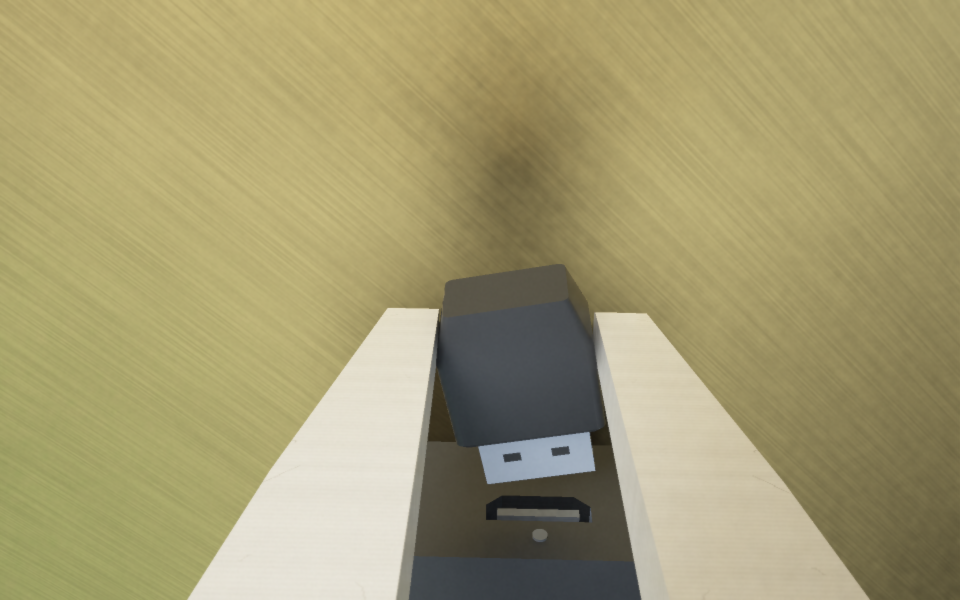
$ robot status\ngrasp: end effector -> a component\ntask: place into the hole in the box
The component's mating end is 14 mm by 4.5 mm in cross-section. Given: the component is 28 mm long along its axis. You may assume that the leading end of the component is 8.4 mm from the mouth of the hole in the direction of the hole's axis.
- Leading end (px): (540, 466)
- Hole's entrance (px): (538, 508)
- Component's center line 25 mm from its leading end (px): (508, 309)
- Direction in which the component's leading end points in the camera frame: [0.18, 0.83, 0.53]
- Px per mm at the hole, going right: 7.4
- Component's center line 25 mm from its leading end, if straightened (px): (550, 304)
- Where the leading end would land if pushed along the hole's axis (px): (537, 513)
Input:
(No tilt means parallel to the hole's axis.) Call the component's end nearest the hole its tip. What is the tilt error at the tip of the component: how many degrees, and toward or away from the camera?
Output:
2° away from the camera
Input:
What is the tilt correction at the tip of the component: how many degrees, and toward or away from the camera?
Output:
2° toward the camera
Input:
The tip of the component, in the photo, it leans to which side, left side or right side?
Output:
right
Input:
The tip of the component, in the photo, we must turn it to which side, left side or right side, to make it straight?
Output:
left
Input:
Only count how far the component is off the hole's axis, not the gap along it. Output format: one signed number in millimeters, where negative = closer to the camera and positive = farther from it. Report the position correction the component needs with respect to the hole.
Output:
1
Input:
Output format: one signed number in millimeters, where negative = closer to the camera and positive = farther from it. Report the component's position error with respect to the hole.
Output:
-1
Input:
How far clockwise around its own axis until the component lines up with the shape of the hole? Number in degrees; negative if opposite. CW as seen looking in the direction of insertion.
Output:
0
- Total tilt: 11 deg
